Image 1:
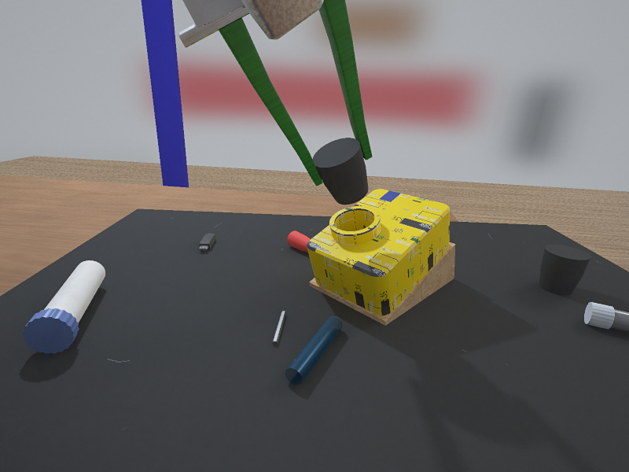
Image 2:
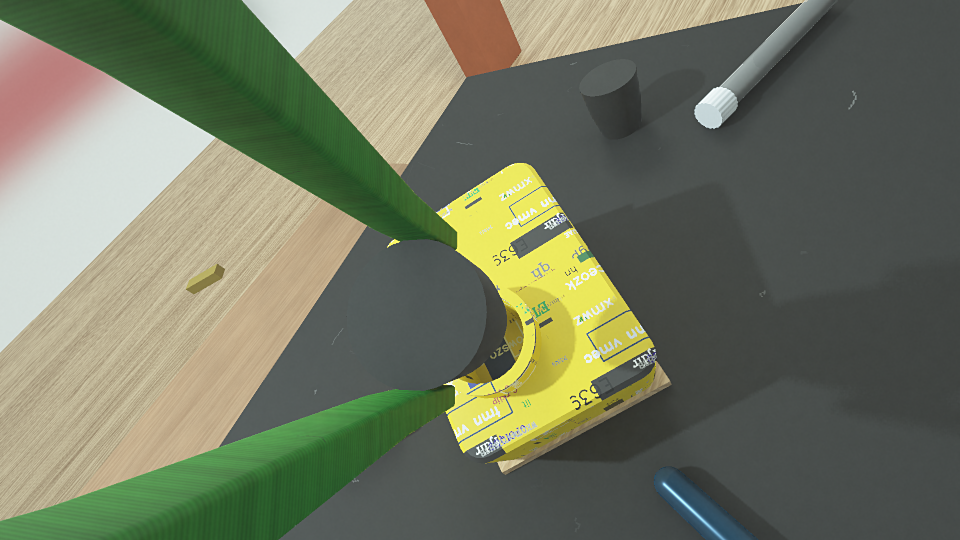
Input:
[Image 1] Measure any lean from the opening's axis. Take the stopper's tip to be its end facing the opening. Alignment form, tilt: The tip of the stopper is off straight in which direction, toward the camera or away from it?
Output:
The tip is off straight by 6.6° away from the camera.
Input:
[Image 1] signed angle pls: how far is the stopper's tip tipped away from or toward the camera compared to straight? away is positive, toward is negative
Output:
+6.6°
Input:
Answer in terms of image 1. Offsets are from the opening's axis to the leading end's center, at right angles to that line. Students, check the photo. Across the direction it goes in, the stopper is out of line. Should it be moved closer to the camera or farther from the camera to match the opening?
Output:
Farther
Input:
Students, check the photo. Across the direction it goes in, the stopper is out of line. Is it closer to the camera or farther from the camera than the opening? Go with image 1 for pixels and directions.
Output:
Closer
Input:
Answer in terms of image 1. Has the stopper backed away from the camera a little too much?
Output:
No
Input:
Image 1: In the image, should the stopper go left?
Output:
Yes
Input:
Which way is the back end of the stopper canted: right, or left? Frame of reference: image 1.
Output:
It's canted left.
